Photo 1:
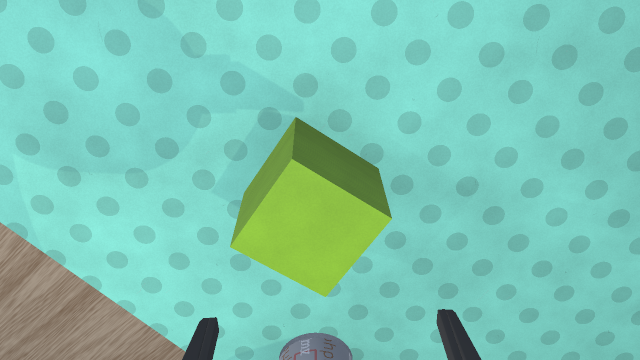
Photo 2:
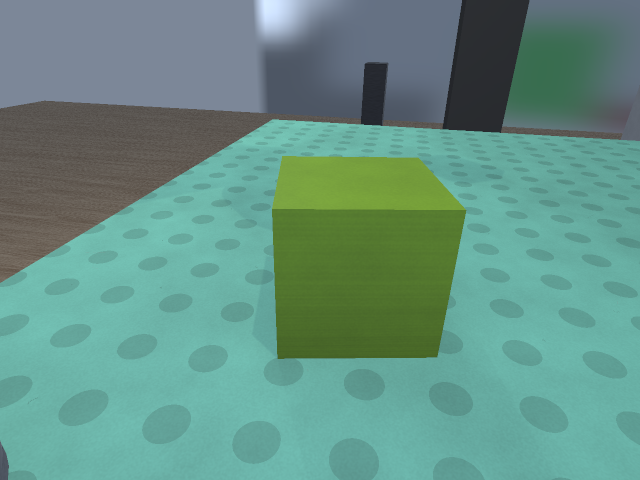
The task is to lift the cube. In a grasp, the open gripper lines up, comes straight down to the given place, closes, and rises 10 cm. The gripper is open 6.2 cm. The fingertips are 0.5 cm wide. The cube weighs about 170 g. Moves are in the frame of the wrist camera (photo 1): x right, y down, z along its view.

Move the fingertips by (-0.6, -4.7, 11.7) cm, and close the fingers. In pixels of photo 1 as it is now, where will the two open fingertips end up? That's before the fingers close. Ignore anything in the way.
(251, 167) and (372, 162)

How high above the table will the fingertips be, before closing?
3.1 cm

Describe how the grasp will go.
It slips out as the fingers close.
